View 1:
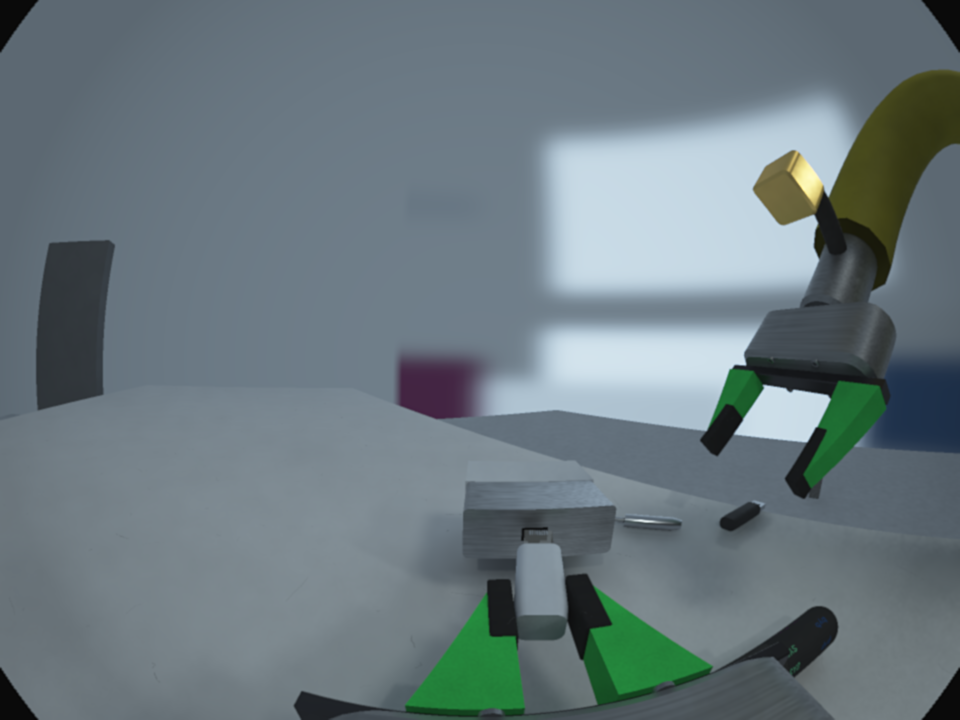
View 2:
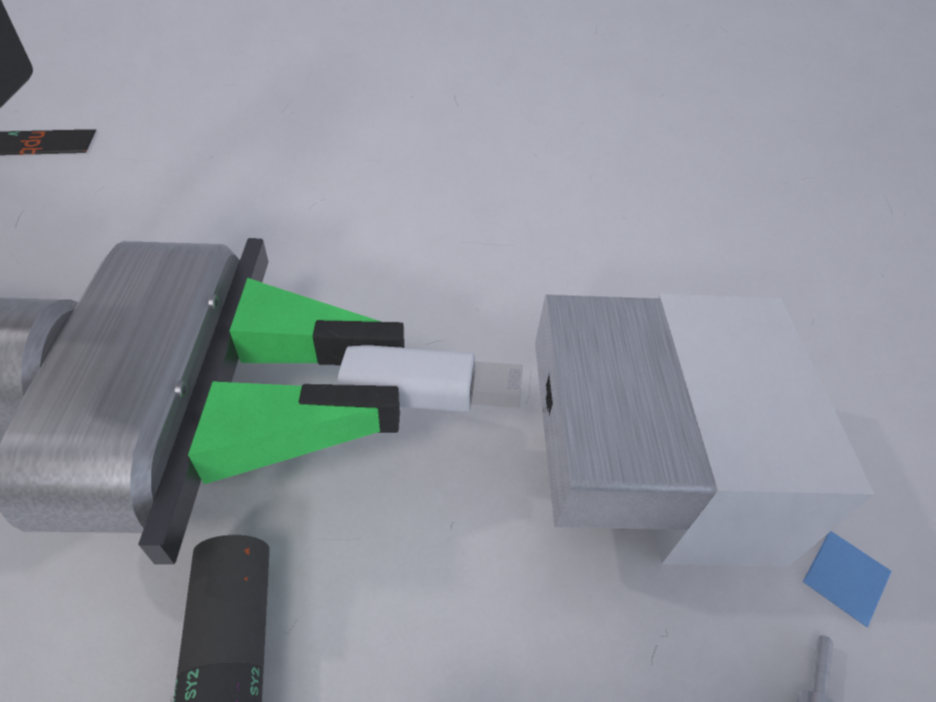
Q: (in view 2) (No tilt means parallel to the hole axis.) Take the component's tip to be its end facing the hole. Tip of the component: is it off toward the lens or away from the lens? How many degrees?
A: Toward the lens, 8°
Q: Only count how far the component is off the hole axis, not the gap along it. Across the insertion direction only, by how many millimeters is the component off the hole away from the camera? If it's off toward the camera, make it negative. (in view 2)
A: -2.9 mm
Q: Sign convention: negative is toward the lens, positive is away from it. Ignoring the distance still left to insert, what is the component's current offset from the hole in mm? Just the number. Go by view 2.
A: -2.9
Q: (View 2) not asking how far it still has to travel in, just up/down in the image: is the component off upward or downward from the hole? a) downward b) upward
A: b
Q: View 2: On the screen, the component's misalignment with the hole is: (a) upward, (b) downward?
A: (a) upward
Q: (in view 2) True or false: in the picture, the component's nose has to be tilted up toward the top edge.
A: True
